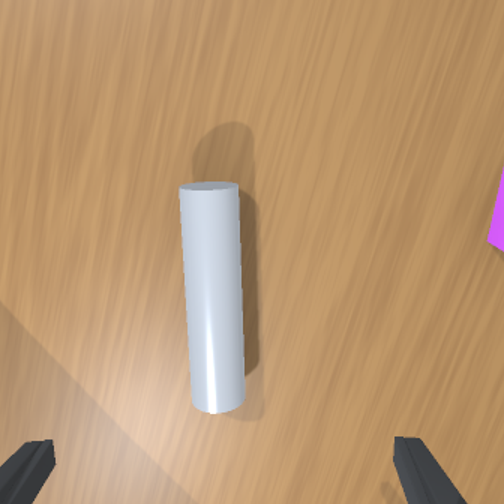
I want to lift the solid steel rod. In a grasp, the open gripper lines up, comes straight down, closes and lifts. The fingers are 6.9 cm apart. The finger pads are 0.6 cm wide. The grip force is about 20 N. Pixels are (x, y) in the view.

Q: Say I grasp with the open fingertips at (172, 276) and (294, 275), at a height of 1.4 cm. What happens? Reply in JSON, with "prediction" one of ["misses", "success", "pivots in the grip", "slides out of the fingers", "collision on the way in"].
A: {"prediction": "success"}
